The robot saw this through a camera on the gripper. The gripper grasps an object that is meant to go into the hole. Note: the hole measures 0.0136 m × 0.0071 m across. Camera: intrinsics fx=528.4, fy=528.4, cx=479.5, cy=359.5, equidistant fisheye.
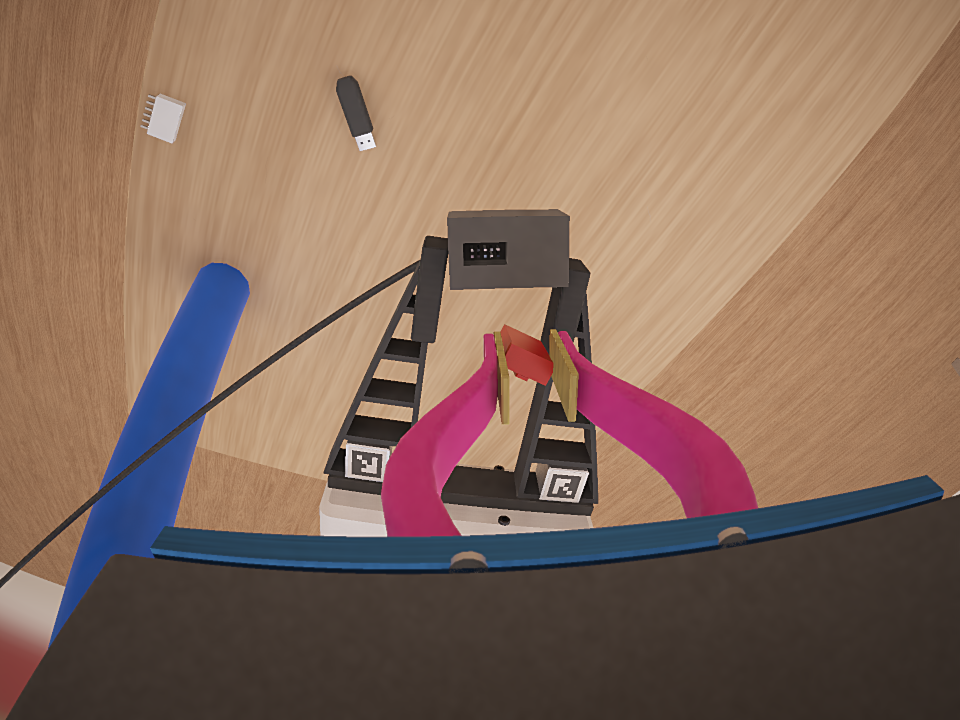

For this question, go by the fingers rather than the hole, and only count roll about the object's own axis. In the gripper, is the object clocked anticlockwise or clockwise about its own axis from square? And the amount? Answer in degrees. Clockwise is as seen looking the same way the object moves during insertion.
28° clockwise
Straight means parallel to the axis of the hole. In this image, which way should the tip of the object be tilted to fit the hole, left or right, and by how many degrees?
Right, 3 degrees
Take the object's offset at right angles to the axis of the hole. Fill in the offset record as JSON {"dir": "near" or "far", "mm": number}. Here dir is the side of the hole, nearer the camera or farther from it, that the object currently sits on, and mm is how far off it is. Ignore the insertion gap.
{"dir": "far", "mm": 28.8}
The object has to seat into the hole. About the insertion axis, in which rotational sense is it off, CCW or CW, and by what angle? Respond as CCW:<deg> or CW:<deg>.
CW:28
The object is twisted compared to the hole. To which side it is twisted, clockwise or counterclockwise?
Clockwise
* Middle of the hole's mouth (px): (485, 253)
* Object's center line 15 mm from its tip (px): (525, 357)
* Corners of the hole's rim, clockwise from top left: (462, 243), (507, 242), (507, 264), (463, 265)
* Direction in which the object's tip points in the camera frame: [-0.08, -0.34, 0.94]
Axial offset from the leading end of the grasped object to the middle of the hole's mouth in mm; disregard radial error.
Unclear when looking along the axis: about 0 to 11 mm. A side view would help.
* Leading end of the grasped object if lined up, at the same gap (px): (485, 256)
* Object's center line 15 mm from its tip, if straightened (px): (522, 358)
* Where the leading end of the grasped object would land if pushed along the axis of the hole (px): (516, 337)
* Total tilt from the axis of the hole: 3°
